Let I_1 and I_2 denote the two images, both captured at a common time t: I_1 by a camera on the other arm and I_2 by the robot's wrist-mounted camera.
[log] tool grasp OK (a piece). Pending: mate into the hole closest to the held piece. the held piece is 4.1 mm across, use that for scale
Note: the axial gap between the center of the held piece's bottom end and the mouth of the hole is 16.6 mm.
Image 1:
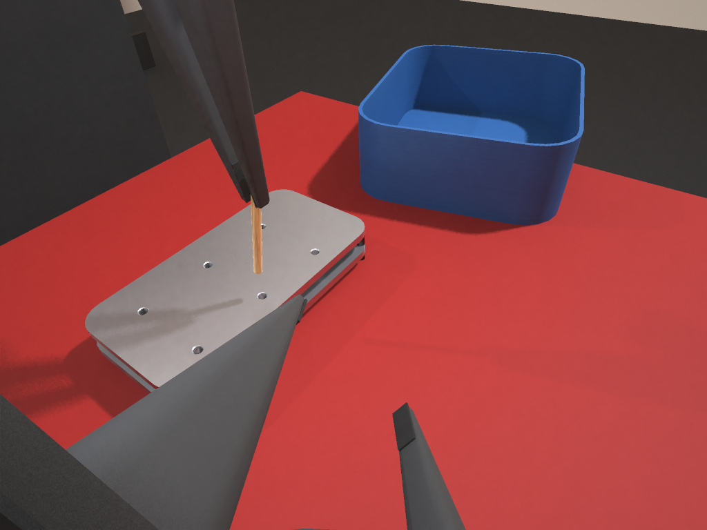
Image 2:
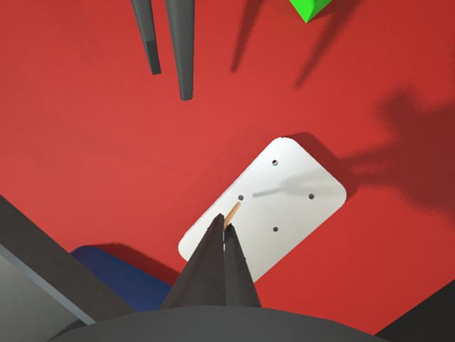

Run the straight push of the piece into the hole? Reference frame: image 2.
Not yet. Tilt the piece's tail end 8° to the right, pivoting on its tip. Move the piece 0.7 mm to the right. Then slide it straight in.
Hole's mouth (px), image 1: (262, 295)
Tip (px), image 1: (258, 271)
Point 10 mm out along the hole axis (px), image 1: (258, 281)
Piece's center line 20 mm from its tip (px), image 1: (257, 238)
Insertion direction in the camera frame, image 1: [0.03, 0.74, 0.67]
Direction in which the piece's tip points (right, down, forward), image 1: [-0.11, 0.74, 0.66]
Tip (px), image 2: (238, 203)
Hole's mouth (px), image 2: (240, 197)
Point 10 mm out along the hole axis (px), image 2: (240, 201)
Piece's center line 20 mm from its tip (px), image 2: (232, 212)
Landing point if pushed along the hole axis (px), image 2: (239, 197)
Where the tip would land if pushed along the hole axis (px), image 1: (263, 295)
